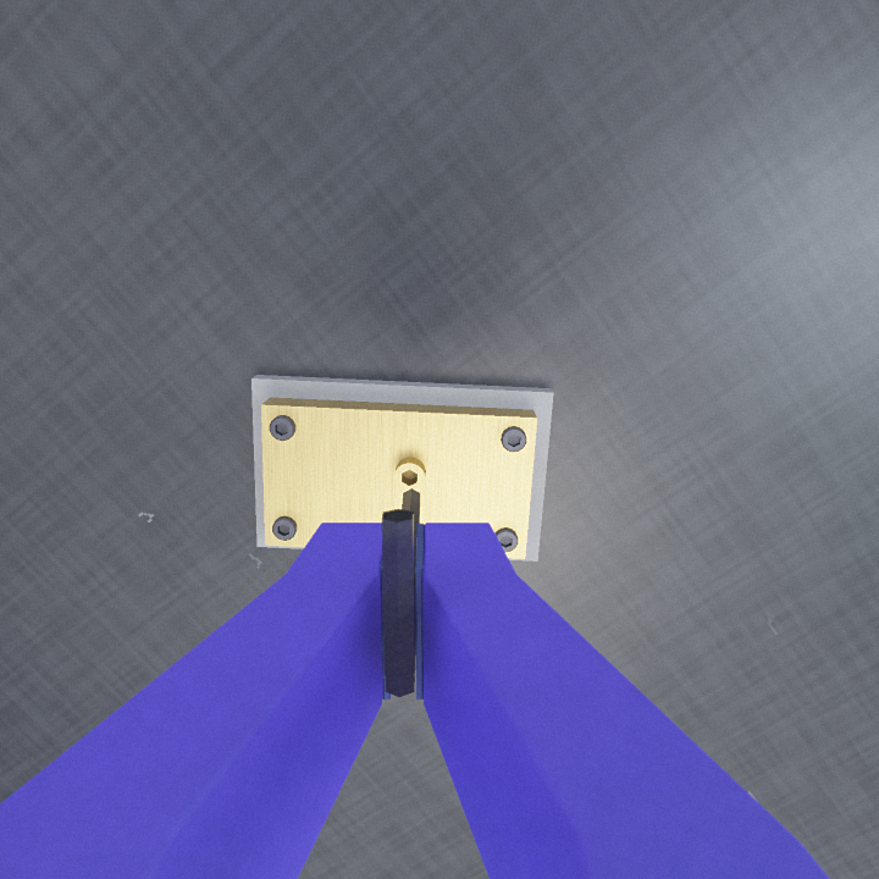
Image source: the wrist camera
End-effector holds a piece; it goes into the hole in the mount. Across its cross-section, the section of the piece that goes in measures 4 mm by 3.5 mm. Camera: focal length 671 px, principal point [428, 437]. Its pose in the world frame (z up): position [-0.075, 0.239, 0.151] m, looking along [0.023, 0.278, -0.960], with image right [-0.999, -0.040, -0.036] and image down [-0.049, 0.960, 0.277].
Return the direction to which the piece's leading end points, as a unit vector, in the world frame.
[0.04, 0.00, -1.00]
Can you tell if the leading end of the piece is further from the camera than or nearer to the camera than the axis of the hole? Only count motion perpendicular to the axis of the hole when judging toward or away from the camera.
Nearer
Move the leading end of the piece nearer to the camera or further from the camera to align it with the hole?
Further
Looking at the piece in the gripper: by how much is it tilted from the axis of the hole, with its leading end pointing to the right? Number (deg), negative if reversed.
-2
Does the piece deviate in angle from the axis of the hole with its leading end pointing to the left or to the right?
Left
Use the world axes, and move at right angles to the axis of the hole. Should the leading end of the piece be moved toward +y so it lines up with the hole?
Yes
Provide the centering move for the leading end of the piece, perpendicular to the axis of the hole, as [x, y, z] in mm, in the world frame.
[2.1, 6.1, 0.0]
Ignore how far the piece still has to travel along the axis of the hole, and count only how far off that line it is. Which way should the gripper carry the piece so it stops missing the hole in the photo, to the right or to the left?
It should carry it to the left.
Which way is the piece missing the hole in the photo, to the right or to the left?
It's missing it to the right.
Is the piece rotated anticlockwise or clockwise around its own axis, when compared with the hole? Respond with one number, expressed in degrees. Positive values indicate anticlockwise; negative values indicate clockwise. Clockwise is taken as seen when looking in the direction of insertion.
2
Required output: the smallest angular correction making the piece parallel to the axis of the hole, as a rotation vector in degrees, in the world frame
[0, 2, 0]
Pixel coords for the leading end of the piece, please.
[411, 497]
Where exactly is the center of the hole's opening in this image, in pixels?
[409, 477]
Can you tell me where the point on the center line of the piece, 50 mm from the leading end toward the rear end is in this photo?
[402, 634]
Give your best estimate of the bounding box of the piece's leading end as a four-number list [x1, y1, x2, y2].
[403, 488, 420, 505]
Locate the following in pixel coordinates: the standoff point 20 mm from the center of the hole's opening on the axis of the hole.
[403, 508]
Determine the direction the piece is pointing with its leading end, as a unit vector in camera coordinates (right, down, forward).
[0.00, -0.28, 0.96]
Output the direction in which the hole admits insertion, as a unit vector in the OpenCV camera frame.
[0.04, -0.28, 0.96]
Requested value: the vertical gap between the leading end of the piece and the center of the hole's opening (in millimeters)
28.6 mm
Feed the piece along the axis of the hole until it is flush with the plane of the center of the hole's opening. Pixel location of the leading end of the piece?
[418, 454]
